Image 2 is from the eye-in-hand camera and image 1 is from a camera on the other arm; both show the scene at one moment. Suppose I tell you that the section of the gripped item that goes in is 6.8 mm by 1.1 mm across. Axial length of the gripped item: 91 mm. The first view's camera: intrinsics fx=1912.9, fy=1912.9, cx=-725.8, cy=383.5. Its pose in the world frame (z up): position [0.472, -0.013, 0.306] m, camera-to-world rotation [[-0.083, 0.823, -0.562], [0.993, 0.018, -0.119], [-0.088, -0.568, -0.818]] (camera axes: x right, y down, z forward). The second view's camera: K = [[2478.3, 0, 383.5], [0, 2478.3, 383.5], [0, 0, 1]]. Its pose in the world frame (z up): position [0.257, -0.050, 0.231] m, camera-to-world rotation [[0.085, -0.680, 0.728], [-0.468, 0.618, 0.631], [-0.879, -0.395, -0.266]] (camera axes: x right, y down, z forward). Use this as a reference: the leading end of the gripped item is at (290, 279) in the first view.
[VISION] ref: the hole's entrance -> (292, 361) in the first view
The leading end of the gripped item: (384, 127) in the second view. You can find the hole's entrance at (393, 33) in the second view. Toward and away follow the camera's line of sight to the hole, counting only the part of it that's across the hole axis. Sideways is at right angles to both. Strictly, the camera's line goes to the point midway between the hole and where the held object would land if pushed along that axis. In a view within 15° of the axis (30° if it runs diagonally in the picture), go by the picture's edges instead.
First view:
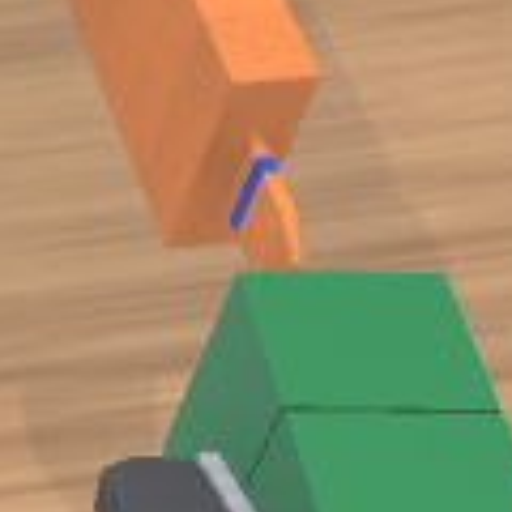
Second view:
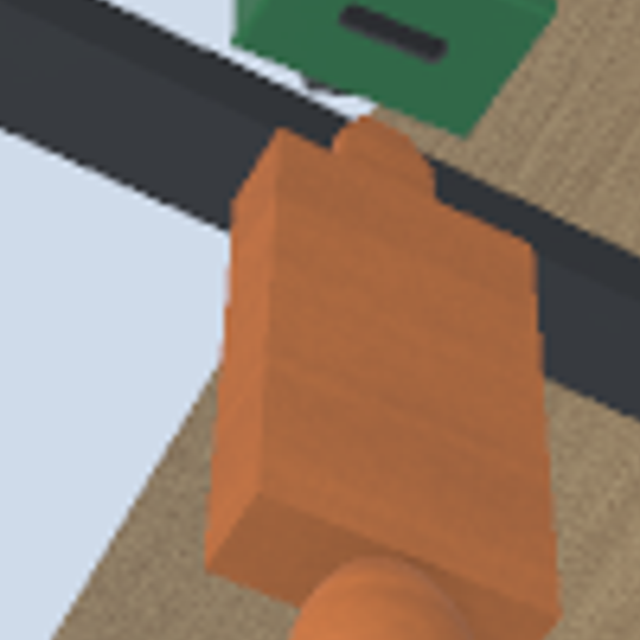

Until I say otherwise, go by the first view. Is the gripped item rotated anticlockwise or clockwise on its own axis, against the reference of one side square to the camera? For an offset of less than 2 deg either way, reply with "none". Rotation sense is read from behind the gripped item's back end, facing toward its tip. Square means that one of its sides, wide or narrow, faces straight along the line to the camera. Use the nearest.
anticlockwise
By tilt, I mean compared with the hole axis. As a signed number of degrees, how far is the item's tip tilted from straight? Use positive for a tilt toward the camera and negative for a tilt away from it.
-7°
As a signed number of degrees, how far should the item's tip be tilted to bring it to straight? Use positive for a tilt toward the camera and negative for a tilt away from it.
+7°
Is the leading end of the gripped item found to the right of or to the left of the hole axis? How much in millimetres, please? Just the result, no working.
right, 1 mm
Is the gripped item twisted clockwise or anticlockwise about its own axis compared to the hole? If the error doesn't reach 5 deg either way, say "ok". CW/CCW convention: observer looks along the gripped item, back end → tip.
ok
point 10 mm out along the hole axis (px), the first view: (256, 256)
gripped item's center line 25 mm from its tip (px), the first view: (180, 33)
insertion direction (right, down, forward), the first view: [-0.09, 0.75, -0.65]
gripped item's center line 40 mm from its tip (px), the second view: (384, 544)
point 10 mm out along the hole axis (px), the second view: (396, 131)
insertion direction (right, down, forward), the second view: [-0.02, -0.72, 0.69]
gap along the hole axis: 8 mm
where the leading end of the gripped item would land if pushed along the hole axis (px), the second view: (382, 52)
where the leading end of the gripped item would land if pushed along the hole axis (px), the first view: (319, 362)
